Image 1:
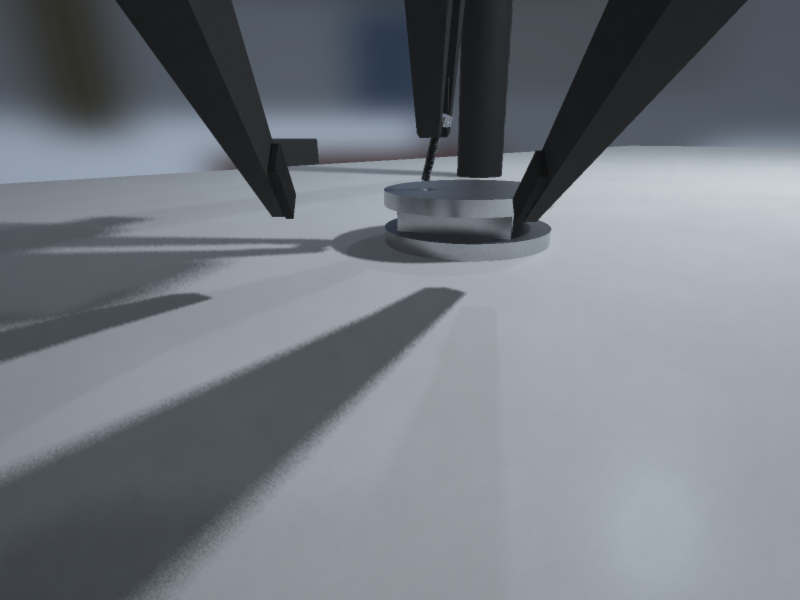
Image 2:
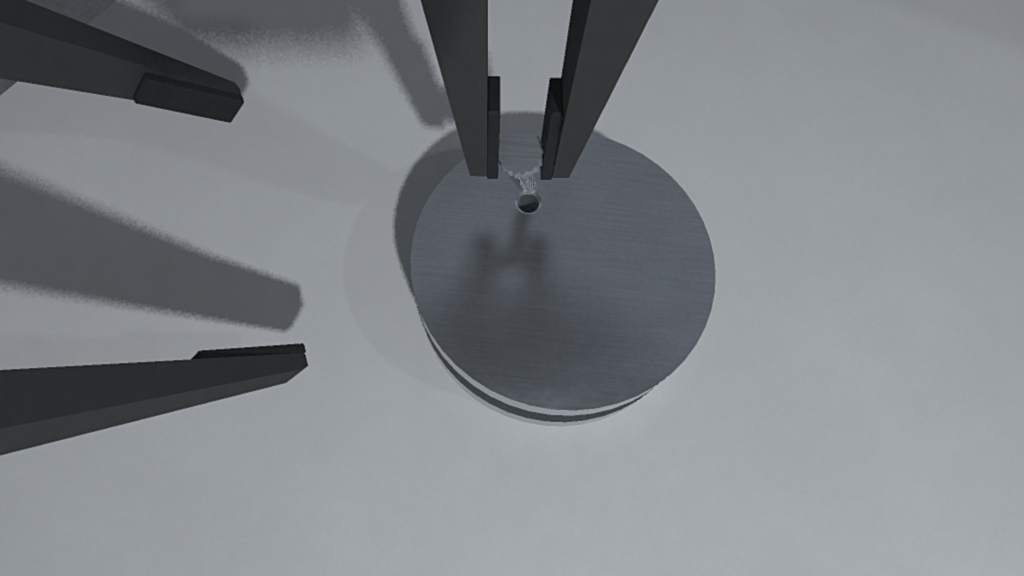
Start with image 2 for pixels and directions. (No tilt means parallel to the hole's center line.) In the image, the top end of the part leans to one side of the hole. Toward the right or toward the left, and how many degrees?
Toward the left, 5.7°
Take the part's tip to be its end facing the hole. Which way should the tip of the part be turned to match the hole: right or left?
Left
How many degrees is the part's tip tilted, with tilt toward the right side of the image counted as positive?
5.7°
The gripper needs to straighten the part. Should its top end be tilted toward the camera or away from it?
away
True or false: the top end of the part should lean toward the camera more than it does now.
False
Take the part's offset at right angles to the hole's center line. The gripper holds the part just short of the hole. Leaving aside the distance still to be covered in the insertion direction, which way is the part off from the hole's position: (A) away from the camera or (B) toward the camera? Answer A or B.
A
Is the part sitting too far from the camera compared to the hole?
Yes
